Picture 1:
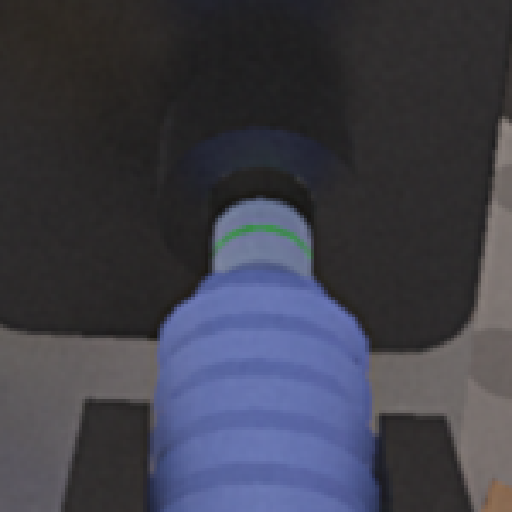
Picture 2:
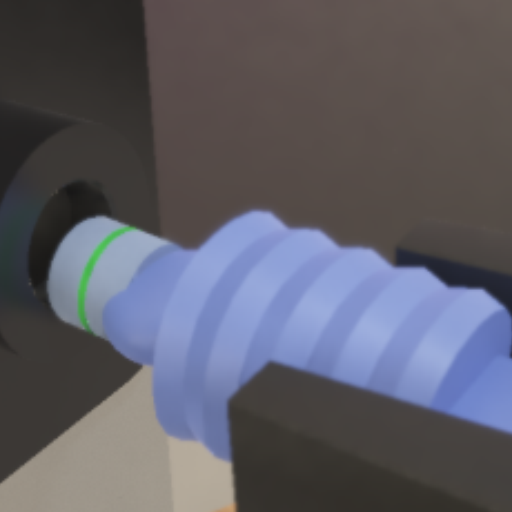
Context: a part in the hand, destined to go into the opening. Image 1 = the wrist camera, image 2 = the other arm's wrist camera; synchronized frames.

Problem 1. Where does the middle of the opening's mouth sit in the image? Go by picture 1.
(260,213)
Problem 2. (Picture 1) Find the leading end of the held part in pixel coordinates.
(261,234)
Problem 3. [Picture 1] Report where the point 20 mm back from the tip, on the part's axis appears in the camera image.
(262,387)
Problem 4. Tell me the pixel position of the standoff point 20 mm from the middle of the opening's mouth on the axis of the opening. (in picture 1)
(264,354)
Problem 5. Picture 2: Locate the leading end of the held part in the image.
(84,268)
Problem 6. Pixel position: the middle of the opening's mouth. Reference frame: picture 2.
(75,246)
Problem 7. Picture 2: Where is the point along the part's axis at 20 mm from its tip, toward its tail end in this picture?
(252,338)
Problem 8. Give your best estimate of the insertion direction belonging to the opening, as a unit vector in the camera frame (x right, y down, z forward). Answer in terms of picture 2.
[-0.85, -0.30, 0.43]
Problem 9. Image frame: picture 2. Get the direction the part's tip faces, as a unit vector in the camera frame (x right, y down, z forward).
[-0.84, -0.36, 0.40]
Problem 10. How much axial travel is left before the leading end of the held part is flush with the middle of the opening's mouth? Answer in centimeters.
0.05 cm
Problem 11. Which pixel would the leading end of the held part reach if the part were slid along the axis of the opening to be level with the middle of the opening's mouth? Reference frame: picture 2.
(80,267)
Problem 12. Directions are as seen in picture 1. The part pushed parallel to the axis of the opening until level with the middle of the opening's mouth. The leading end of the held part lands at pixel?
(261,231)
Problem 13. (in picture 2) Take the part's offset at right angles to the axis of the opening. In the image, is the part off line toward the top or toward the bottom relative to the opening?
Toward the bottom
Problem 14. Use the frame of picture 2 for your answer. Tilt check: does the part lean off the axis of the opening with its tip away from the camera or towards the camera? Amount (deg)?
2° towards
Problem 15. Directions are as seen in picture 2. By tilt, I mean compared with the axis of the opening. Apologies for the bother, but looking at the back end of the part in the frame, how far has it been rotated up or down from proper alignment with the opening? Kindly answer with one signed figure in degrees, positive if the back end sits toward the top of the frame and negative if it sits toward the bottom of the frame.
-4°
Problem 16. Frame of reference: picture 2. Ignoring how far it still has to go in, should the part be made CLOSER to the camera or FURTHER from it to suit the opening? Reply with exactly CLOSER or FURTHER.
CLOSER
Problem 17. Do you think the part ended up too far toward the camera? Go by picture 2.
No
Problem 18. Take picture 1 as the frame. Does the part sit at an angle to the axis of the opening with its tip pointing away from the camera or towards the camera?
Towards
